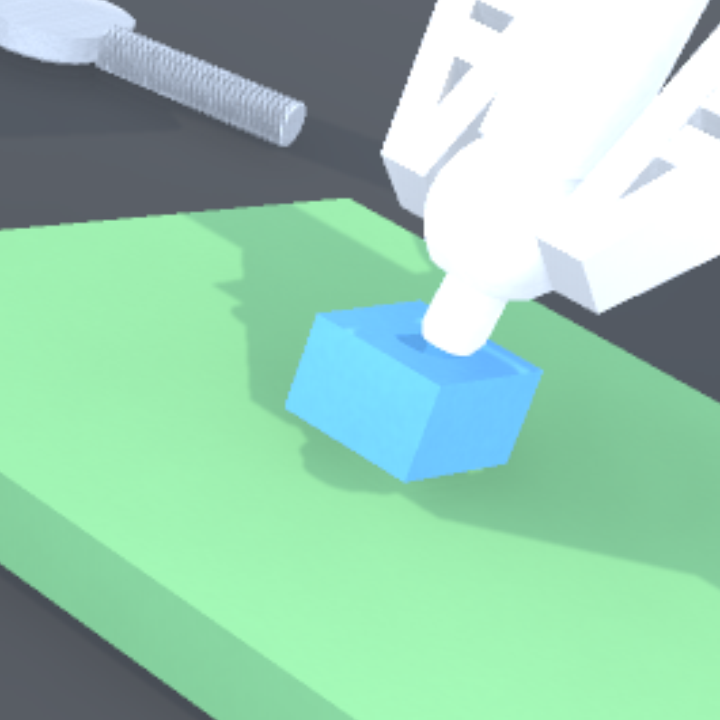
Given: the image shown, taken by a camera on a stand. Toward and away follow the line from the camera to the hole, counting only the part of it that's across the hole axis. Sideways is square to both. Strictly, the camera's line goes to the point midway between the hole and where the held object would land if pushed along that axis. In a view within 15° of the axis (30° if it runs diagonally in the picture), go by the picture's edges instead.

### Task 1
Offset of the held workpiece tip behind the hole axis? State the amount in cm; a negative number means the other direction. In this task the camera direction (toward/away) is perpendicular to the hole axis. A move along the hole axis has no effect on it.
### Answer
-0.09
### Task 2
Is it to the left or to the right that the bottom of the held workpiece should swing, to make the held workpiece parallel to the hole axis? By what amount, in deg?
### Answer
right, 7°
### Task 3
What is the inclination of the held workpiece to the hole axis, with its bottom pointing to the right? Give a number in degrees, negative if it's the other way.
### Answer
-7
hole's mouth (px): (430, 342)
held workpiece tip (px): (446, 343)
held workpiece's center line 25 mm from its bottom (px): (605, 40)
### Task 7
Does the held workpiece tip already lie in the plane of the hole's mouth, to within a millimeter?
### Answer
yes
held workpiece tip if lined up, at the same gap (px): (433, 334)
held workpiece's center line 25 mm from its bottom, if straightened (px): (564, 27)
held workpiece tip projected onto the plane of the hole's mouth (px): (443, 350)
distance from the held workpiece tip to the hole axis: 0.15 cm
